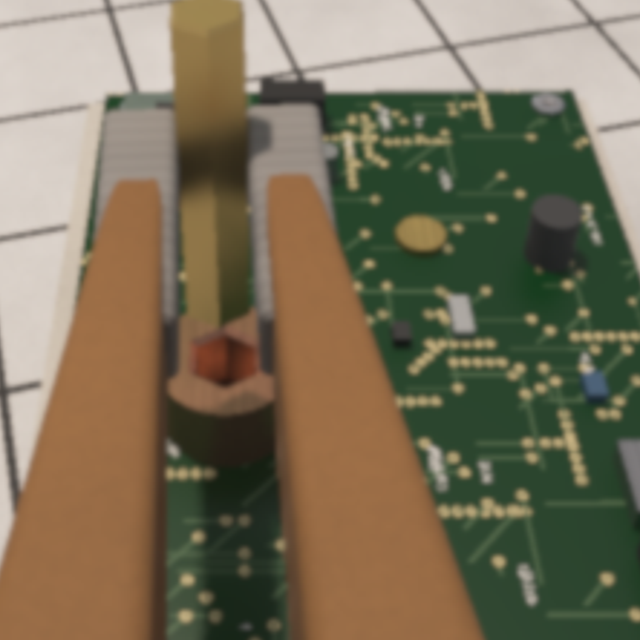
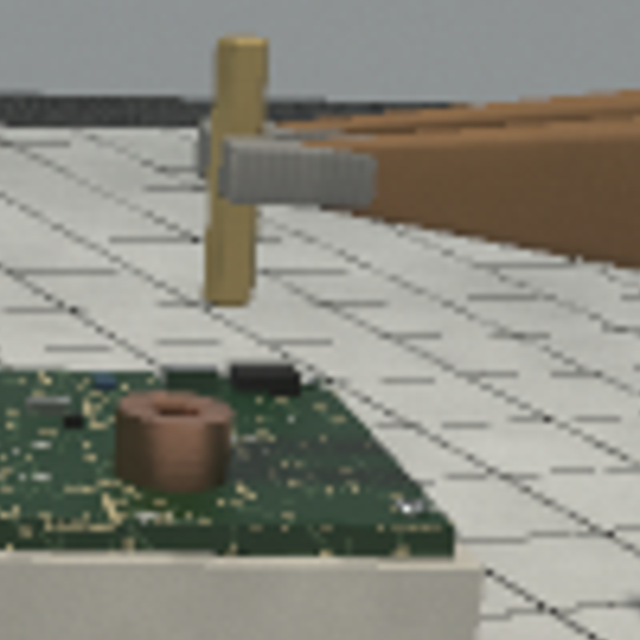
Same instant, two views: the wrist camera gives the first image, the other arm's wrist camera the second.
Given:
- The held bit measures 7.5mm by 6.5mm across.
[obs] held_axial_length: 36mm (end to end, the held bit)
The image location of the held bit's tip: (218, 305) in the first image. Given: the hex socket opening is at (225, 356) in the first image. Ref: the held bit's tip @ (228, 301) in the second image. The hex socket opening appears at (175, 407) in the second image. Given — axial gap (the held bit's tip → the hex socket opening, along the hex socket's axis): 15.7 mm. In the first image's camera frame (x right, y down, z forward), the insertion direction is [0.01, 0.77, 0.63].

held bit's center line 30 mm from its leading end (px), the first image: (209, 68)
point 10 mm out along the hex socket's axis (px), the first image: (224, 298)
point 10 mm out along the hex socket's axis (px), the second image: (181, 339)
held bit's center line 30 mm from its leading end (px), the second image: (240, 84)
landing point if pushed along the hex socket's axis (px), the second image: (218, 409)
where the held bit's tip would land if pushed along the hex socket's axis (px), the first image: (221, 398)

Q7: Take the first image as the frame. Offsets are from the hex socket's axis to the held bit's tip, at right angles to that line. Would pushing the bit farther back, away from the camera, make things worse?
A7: No

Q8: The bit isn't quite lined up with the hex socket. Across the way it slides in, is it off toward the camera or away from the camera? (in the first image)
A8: toward

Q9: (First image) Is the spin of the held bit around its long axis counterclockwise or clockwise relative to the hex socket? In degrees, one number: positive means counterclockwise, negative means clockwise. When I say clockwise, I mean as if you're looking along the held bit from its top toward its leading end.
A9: 2.3

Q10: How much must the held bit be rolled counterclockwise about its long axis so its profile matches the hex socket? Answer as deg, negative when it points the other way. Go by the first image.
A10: -2.3

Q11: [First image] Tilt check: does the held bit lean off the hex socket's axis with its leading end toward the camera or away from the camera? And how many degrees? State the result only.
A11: toward, 2.0°

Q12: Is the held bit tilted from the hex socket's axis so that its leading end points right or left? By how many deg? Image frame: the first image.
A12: right, 0.3°

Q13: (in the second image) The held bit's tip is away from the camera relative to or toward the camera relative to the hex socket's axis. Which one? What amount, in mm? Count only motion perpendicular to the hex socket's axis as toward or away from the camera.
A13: away, 0.9 mm
